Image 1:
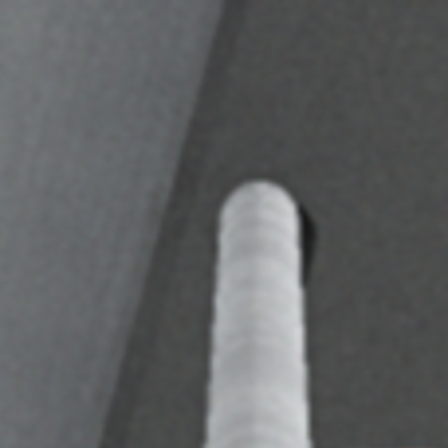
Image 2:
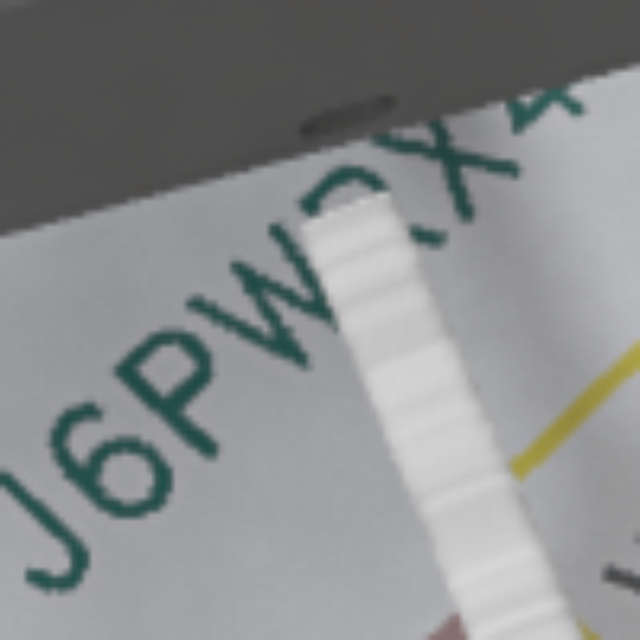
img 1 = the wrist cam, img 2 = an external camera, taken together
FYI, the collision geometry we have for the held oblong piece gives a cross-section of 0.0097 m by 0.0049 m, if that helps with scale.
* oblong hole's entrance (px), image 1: x=269, y=271
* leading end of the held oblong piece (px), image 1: x=259, y=256
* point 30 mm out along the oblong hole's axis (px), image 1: x=273, y=429
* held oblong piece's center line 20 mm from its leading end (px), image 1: x=259, y=358
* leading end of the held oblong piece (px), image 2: x=346, y=212
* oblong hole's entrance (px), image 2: x=347, y=117
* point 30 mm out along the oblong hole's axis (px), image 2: x=461, y=382
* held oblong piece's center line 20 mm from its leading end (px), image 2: x=422, y=391
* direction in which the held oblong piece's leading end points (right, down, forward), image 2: [-0.29, -0.85, 0.43]
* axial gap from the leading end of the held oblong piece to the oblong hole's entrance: 9.2 mm
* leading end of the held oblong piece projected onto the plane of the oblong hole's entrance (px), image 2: x=312, y=133
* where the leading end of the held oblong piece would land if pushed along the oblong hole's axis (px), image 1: x=259, y=218
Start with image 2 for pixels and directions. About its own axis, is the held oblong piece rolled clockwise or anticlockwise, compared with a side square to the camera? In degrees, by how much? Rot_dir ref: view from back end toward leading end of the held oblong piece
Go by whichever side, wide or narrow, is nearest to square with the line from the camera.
Hard to tell from this view: probably between 23.0 degrees clockwise and 8.0 degrees anticlockwise. I'd look again from closer, or from another side.
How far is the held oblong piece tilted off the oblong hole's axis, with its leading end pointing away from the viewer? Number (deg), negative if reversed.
-0.3
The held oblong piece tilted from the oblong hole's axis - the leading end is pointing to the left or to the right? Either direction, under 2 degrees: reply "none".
none
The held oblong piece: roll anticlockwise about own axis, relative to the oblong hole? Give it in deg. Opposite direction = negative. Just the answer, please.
16.9
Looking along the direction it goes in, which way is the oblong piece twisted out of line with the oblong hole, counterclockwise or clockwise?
It's twisted 16.9° counterclockwise out of line.
